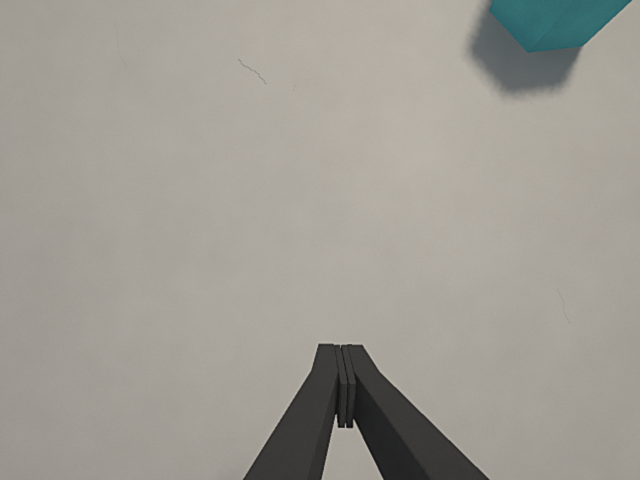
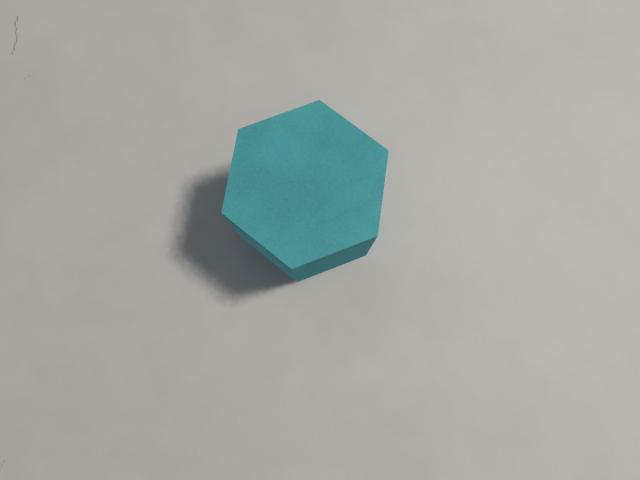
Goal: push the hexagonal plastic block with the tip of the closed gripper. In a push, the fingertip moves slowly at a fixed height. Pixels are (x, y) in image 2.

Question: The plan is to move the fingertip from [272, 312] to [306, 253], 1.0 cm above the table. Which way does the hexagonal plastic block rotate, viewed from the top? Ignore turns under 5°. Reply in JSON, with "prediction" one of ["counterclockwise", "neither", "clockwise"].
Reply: {"prediction": "counterclockwise"}
